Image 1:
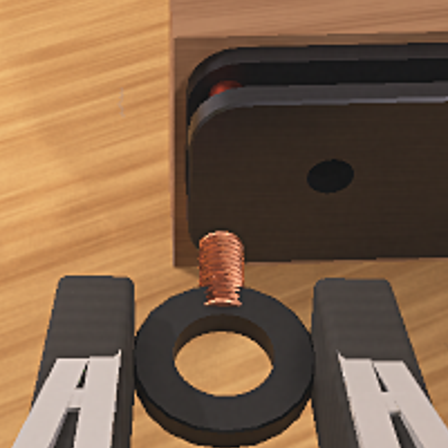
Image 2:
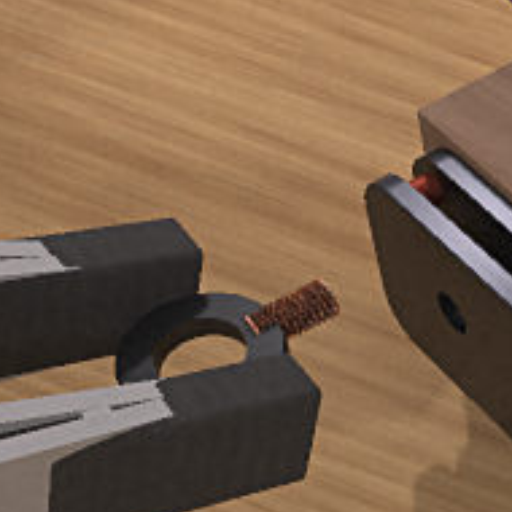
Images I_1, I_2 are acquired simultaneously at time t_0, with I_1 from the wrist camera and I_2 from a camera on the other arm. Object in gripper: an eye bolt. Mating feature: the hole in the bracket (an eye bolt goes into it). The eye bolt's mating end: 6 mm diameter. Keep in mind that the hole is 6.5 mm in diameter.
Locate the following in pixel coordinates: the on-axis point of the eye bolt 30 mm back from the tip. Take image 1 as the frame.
(225, 439)
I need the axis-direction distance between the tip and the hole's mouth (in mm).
9.9 mm
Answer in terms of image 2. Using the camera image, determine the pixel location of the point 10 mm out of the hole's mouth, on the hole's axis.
(390, 349)
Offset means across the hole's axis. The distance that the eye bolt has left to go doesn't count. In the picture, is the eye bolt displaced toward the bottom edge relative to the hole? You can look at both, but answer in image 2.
No
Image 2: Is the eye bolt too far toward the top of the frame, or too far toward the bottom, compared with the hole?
Too far toward the top
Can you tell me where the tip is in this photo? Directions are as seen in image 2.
(329, 296)
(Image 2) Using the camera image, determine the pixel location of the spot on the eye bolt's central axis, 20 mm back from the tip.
(197, 363)
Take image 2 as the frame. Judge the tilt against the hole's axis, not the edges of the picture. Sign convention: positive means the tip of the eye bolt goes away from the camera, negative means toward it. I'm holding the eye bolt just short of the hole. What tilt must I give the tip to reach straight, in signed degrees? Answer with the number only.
2
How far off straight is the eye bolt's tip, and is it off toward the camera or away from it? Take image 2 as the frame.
2°, toward the camera
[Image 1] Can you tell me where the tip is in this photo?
(220, 245)
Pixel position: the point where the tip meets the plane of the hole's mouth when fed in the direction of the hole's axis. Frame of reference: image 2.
(388, 263)
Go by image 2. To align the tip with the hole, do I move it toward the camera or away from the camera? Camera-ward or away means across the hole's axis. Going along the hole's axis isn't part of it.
Toward
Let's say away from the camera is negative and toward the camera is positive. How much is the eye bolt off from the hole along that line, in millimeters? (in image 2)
-12.1 mm
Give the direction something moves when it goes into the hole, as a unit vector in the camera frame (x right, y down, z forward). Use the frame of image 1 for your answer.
[-0.03, -0.76, 0.65]
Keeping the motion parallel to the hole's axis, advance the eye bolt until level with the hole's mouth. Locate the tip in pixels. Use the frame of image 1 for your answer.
(216, 192)
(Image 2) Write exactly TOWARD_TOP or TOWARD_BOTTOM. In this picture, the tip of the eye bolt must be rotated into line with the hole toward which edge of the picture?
TOWARD_TOP
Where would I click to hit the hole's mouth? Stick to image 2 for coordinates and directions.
(451, 312)
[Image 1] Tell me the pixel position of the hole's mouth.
(330, 176)
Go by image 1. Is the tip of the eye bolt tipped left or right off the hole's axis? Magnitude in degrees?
Right, 3°
